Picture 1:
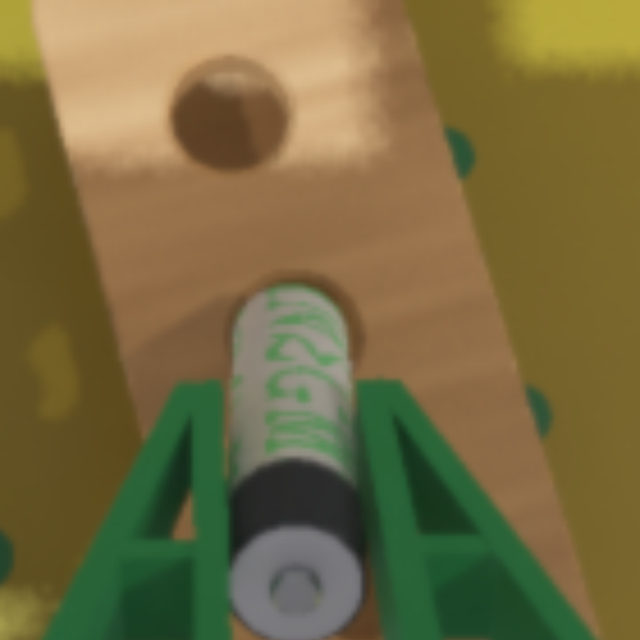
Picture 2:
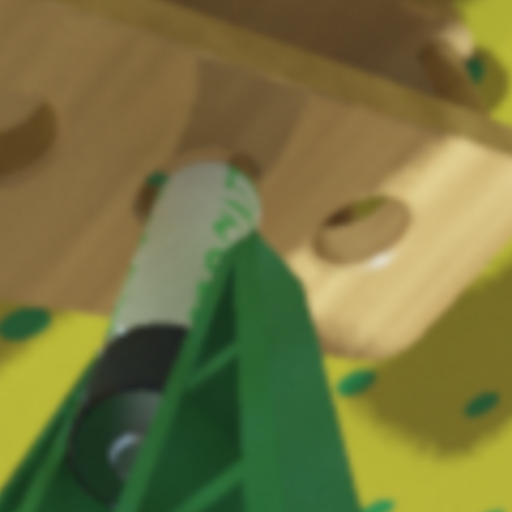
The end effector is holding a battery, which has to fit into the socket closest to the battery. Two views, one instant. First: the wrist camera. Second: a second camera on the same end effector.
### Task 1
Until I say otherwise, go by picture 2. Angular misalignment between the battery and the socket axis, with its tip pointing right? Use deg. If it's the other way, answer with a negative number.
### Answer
+13
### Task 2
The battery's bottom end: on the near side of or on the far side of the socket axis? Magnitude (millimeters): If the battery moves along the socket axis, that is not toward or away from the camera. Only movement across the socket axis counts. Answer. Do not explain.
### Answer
0 mm
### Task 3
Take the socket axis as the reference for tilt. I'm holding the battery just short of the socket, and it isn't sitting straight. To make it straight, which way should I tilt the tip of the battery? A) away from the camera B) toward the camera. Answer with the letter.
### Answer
B
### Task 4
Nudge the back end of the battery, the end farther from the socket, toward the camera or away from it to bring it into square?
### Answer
Away from it
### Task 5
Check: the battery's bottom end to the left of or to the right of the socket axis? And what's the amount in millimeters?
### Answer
0 mm
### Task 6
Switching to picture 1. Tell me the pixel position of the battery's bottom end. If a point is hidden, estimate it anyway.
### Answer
(289, 335)
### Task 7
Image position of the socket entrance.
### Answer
(294, 337)
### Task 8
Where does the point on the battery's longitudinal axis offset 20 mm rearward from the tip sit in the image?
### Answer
(292, 432)
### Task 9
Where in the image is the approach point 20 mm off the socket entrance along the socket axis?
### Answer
(306, 305)
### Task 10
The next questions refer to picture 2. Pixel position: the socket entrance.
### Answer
(199, 193)
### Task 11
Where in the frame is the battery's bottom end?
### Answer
(208, 208)
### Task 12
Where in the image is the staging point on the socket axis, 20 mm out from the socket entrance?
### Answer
(246, 346)
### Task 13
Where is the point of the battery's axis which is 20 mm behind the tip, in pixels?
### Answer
(182, 298)
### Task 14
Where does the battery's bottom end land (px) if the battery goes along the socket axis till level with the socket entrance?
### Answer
(202, 189)
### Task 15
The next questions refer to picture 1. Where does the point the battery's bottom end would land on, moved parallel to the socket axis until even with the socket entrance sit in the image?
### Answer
(288, 339)
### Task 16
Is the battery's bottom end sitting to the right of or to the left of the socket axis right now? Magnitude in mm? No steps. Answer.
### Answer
1 mm left
